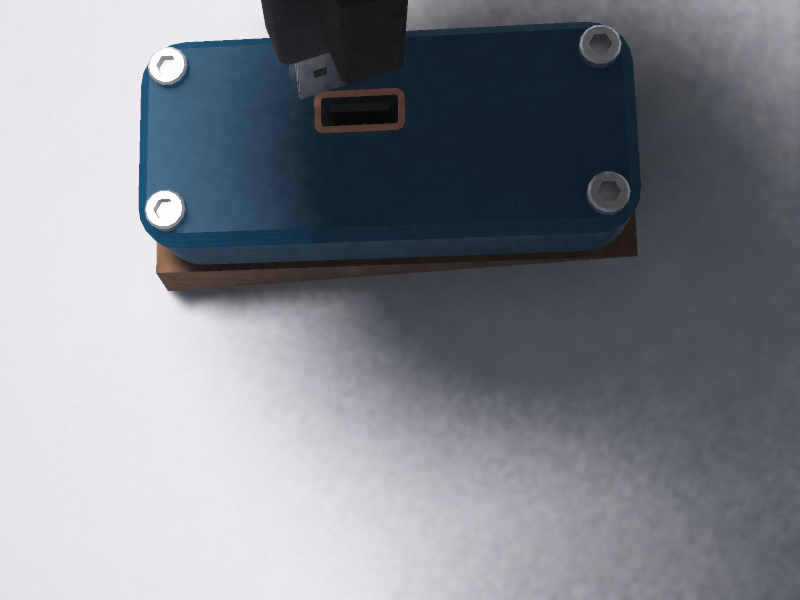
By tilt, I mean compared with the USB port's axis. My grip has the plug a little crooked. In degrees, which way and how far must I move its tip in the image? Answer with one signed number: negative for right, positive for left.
-8°
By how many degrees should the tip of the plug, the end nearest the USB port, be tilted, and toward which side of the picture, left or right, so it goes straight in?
8° to the right
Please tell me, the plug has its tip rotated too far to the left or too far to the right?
Too far to the left.
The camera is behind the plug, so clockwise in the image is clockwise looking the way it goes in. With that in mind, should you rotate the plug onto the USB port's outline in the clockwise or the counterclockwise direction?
Rotate it in the clockwise direction.
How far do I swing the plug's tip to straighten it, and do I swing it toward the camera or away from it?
6°, away from the camera
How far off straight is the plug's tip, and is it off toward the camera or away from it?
6°, toward the camera
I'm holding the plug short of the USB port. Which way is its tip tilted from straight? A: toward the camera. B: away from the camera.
A
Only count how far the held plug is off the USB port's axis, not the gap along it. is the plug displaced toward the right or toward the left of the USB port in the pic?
toward the left
